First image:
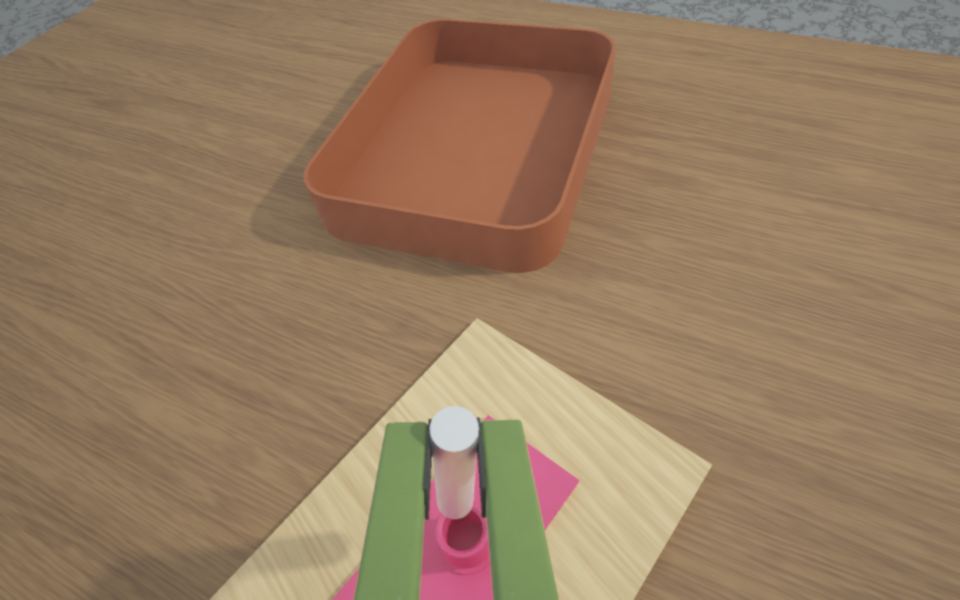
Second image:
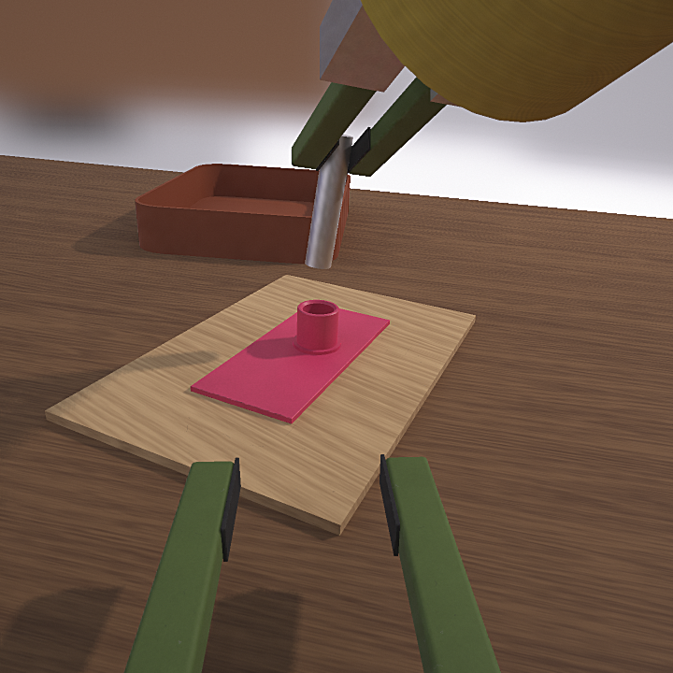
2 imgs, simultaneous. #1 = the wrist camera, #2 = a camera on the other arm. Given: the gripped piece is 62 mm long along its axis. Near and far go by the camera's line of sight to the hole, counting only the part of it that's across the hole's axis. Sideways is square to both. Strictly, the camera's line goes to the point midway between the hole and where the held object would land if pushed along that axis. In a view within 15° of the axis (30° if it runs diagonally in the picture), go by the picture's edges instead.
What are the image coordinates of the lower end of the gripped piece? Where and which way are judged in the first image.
[455, 500]
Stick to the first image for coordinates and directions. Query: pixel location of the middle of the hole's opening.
[462, 528]
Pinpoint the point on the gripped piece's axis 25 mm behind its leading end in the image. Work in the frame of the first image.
[454, 476]
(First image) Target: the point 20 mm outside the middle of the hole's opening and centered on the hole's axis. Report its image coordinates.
[455, 513]
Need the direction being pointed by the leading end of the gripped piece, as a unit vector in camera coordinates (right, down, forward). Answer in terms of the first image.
[-0.03, 0.60, 0.80]
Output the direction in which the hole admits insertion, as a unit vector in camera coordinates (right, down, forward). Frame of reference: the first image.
[0.09, 0.60, 0.80]
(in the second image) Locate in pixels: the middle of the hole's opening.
[318, 307]
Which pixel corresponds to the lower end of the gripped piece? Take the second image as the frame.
[317, 264]
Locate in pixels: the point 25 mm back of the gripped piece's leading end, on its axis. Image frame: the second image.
[326, 215]
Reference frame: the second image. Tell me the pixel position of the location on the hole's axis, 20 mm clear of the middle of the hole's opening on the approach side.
[319, 269]
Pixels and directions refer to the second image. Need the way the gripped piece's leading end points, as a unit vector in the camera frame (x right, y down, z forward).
[-0.17, 0.90, 0.40]
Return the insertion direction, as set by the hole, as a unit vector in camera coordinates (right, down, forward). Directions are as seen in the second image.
[-0.05, 0.90, 0.43]
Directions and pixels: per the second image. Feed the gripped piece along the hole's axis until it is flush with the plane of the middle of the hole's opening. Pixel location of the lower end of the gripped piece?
[316, 304]
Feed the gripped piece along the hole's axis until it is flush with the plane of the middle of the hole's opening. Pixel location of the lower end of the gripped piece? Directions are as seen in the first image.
[462, 516]
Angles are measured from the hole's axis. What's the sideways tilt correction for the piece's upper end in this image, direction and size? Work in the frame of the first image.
Left, 7°
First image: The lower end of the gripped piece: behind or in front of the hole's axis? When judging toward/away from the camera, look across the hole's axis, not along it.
behind
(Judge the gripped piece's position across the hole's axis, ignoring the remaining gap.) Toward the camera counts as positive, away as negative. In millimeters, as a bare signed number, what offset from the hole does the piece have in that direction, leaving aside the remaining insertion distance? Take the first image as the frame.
-4
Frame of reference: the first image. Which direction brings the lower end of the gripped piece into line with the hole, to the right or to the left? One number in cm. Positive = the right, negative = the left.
-0.2
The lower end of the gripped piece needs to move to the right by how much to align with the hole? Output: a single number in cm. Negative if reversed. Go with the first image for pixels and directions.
-0.2
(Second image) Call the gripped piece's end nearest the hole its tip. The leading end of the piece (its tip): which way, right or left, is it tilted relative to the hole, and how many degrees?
Left, 7°
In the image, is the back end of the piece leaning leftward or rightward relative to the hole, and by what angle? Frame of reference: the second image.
Rightward, 7°
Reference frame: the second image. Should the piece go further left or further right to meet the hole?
right
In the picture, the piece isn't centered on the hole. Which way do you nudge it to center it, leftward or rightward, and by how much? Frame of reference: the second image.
Rightward, 1 mm
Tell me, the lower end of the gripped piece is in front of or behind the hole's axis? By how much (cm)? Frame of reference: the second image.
0.4 cm behind
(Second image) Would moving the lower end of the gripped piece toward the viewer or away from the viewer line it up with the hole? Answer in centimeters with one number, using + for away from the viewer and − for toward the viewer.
-0.4
